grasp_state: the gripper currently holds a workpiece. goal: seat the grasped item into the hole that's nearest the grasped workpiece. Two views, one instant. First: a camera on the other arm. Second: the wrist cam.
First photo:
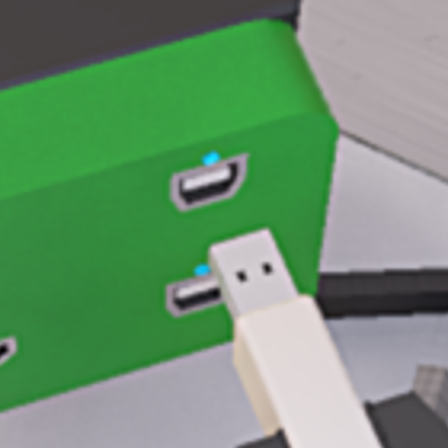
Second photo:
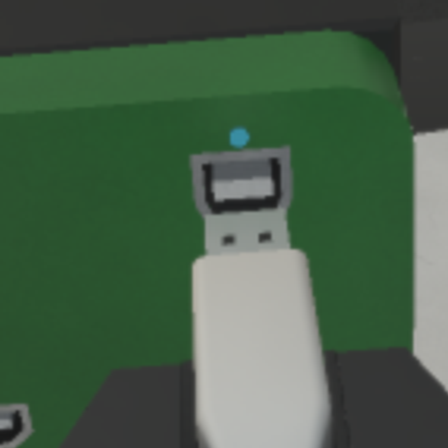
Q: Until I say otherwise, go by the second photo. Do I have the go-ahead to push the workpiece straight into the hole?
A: Yes. It's lined up and straight, so guide it straight in.
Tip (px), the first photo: [237, 251]
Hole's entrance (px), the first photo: [208, 184]
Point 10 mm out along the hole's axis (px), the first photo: [234, 245]
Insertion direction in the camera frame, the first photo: [-0.35, -0.81, 0.46]
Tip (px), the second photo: [246, 242]
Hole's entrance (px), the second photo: [243, 192]
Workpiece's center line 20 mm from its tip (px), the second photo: [257, 353]
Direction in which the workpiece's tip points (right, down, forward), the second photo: [-0.04, -0.59, 0.80]
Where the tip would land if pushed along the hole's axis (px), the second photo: [243, 192]
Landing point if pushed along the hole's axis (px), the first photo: [208, 184]
